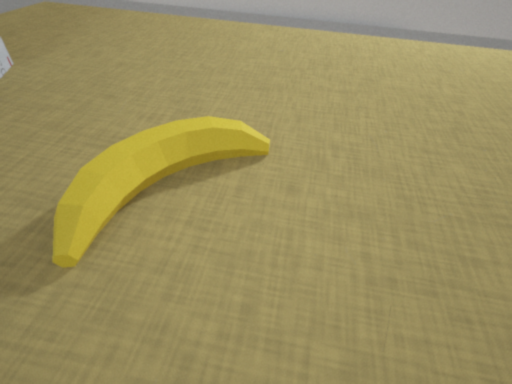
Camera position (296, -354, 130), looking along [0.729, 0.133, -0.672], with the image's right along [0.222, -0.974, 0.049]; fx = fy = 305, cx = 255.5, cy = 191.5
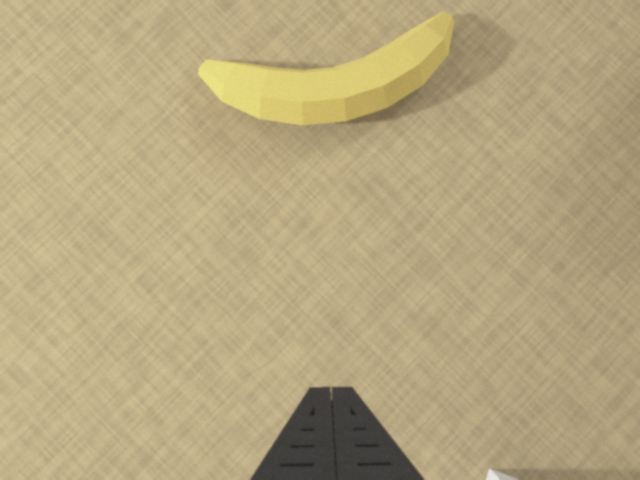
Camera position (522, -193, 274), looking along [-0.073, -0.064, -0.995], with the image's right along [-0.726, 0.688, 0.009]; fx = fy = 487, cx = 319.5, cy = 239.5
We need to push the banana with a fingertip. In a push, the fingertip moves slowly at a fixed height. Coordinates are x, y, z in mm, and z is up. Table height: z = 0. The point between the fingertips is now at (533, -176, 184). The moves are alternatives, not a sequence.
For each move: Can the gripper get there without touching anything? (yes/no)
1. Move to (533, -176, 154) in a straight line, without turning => yes
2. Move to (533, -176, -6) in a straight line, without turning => no
